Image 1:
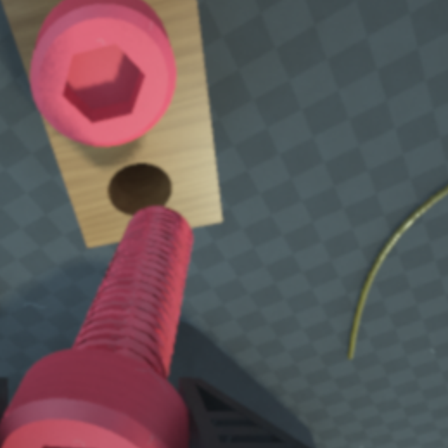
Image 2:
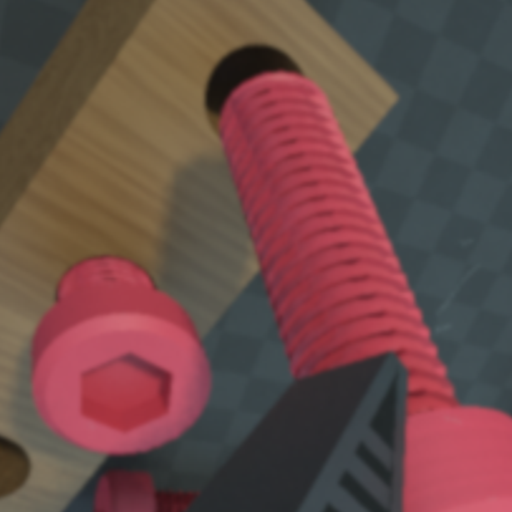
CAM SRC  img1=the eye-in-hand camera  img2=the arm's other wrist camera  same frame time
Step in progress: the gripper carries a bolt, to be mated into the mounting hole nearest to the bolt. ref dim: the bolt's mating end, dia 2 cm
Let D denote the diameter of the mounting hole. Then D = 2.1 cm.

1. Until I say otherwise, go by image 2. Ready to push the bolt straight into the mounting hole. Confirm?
No. Tilt the bolt's rear end 2° right and 18° toward the top of the picture, pivoting on its leading end. Shift the bolt 2.2 mm right and 3.5 mm toward the bottom of the picture. Then guide it straight in.
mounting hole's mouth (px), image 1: [139, 190]
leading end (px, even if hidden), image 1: [159, 235]
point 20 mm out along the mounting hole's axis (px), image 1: [144, 229]
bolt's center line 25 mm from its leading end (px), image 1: [145, 280]
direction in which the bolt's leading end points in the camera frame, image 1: [0.25, -0.49, 0.84]
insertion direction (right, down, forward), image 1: [0.00, -0.67, 0.75]
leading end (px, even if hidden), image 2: [275, 122]
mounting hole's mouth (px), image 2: [258, 101]
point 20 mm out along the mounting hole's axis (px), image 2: [285, 135]
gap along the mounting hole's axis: 23.1 mm
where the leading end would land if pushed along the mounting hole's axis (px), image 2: [244, 84]
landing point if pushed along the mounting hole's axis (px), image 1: [152, 190]

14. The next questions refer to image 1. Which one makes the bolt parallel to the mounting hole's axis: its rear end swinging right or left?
right

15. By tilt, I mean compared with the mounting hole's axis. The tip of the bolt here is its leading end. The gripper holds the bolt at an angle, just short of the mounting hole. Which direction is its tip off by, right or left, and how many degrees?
Right, 12 degrees

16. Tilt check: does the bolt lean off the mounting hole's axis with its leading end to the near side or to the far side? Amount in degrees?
14° to the far side

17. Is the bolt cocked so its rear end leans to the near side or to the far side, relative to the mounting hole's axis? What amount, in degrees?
14° to the near side
